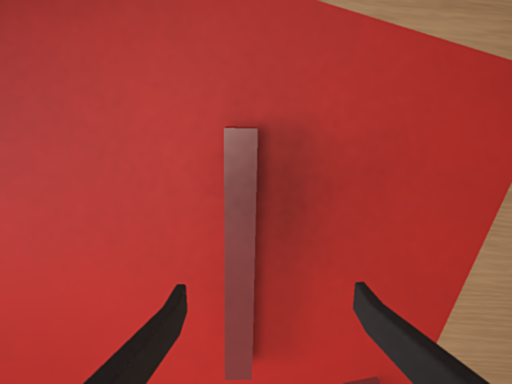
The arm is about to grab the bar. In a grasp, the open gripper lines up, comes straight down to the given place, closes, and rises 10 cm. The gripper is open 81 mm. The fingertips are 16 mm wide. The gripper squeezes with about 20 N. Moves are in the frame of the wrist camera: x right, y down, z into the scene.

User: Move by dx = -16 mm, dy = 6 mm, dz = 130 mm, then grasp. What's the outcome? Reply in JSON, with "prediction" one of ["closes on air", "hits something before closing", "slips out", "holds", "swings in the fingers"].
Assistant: {"prediction": "holds"}

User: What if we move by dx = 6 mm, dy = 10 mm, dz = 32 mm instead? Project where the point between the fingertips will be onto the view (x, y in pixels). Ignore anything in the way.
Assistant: (277, 296)

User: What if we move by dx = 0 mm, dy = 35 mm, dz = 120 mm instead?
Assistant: (264, 291)

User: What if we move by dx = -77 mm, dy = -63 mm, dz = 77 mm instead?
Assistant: (160, 176)

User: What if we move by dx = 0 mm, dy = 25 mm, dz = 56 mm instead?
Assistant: (266, 307)

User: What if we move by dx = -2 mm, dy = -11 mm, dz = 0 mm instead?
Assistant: (266, 274)

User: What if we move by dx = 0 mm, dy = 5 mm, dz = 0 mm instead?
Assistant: (270, 307)

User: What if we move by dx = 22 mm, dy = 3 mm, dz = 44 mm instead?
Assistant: (302, 277)

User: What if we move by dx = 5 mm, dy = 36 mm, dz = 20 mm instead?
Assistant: (277, 350)
